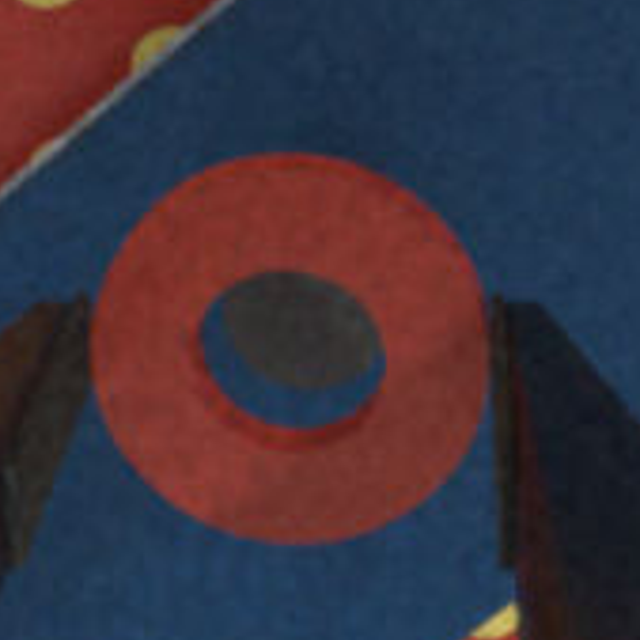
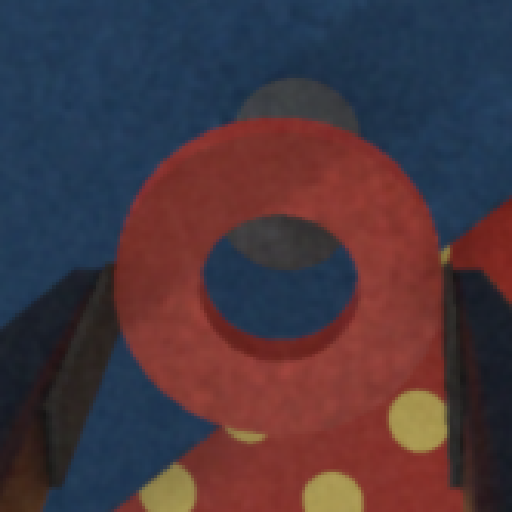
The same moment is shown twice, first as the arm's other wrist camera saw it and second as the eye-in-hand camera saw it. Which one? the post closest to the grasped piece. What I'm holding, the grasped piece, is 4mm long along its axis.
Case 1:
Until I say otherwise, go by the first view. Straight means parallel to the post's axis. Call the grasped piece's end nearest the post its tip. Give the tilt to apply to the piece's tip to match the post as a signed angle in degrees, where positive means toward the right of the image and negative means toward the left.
-3°
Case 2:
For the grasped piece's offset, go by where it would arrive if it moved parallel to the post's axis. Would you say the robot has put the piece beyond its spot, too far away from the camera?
No
